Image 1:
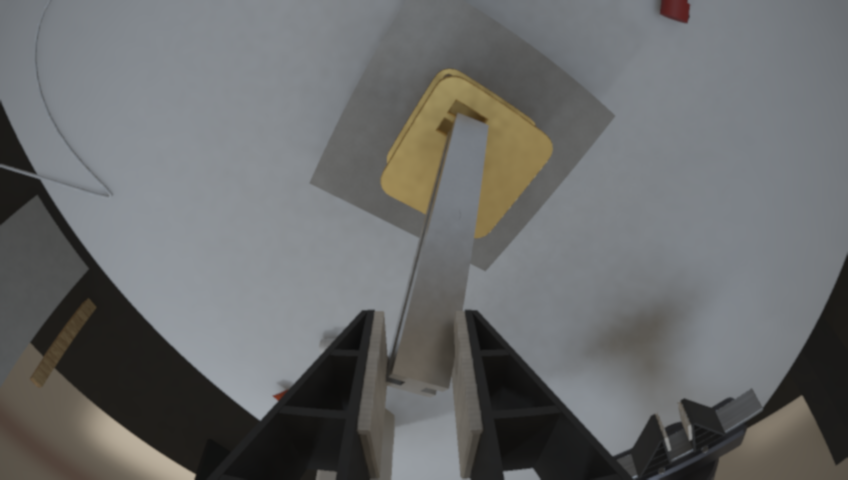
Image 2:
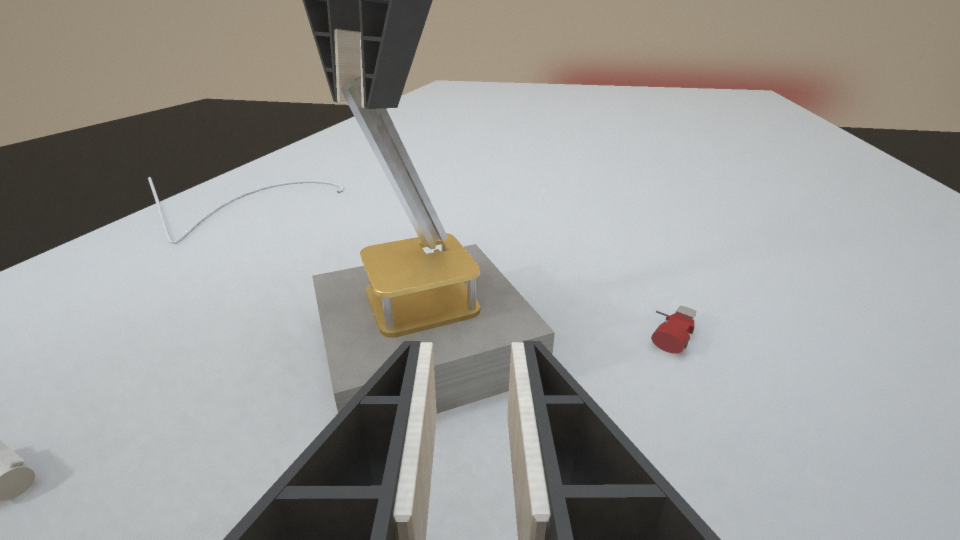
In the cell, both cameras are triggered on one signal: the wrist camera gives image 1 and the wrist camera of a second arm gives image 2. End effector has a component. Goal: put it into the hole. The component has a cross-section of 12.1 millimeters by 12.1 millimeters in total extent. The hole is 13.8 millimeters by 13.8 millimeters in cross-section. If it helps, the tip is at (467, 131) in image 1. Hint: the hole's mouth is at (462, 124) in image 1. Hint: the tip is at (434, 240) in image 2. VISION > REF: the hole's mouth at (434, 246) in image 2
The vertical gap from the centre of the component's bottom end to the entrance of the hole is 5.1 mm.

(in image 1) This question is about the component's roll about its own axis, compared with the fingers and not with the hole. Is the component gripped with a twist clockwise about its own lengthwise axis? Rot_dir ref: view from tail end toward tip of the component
Yes
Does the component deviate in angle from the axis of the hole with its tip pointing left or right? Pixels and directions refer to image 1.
Right
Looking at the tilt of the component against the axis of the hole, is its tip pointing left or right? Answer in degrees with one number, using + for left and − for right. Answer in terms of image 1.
-16
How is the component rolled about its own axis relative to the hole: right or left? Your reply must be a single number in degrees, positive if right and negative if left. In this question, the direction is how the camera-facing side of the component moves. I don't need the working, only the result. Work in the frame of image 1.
-11
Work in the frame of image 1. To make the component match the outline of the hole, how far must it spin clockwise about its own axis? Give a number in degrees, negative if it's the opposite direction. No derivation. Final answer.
+11
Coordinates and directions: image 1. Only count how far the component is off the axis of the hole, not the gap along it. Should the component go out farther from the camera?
No
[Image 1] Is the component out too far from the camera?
Yes
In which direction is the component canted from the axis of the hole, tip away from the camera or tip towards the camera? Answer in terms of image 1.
Towards
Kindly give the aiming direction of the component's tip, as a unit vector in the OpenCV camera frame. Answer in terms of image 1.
[0.20, -0.80, 0.57]
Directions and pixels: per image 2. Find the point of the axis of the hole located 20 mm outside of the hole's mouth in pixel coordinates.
(432, 215)
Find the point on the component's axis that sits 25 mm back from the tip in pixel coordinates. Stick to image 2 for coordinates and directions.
(416, 204)
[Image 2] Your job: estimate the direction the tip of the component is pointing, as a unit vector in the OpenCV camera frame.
[0.34, 0.73, 0.59]
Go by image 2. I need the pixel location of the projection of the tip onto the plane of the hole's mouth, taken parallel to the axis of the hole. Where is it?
(435, 248)
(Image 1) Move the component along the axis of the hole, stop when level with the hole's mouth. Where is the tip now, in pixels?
(465, 127)
